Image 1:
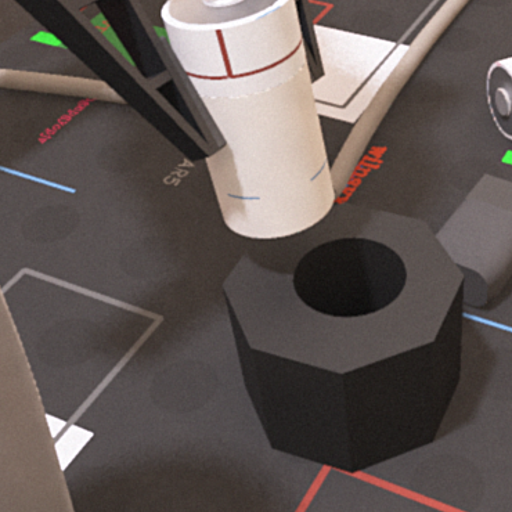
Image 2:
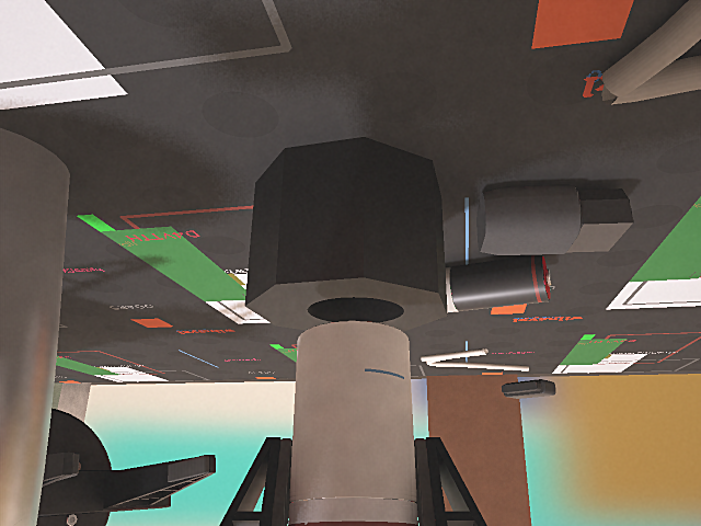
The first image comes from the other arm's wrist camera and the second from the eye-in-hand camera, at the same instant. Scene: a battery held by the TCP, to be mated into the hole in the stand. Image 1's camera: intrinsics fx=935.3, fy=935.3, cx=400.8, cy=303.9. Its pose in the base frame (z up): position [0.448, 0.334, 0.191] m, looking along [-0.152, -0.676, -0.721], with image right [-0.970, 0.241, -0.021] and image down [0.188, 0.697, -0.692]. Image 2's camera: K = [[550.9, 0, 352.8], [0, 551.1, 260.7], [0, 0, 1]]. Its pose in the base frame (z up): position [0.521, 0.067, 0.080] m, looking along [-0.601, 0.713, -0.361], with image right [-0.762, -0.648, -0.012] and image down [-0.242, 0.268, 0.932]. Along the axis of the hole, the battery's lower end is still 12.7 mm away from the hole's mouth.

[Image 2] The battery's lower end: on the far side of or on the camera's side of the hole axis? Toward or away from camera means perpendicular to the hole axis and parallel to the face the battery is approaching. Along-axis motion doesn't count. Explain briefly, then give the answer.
Image 2: tip at (353, 341), hole at (355, 311)
Image 1: tip at (279, 205), hole at (349, 275)
Let g be the gap along the axis, d the offset away from image 2's camera, and s the offset to the right in image 2
s ≈ -0.6 mm
In image 2 it looks 6.9 mm out along the axis: 0.96 g + 0.27 d = 6.9
In image 1 it looks -15.0 mm across the axis (right is positive): 0.75 d + 0.66 s = -15.0
Solving: g = 12.7 mm, d = -19.5 mm
Answer: Camera's side

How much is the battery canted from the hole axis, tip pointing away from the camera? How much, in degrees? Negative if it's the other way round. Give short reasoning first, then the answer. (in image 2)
If it were straight, the battery would be seen about 77° from end-on
It's seen about 69° from end-on
Its rear end leans 77 - 69 = 8° towards the camera, so its tip points away from the camera
Answer: +8
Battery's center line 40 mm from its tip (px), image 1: (238, 45)
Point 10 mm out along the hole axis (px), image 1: (347, 244)
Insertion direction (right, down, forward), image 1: [0.02, 0.69, 0.72]
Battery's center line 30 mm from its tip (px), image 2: (353, 477)
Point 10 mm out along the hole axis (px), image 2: (355, 347)
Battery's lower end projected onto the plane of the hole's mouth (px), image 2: (353, 289)
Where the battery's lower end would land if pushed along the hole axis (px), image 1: (285, 245)
